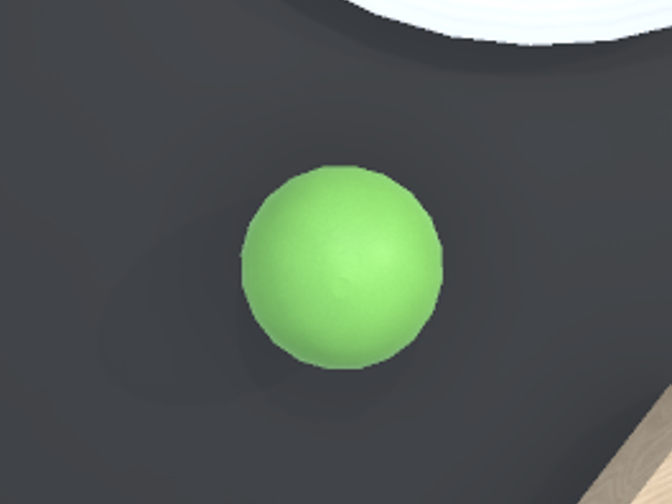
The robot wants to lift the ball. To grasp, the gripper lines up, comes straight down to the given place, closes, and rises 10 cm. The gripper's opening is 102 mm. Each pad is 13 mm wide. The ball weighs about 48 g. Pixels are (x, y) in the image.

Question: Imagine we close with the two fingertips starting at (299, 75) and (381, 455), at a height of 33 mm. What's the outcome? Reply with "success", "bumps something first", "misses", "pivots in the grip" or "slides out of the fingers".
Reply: success
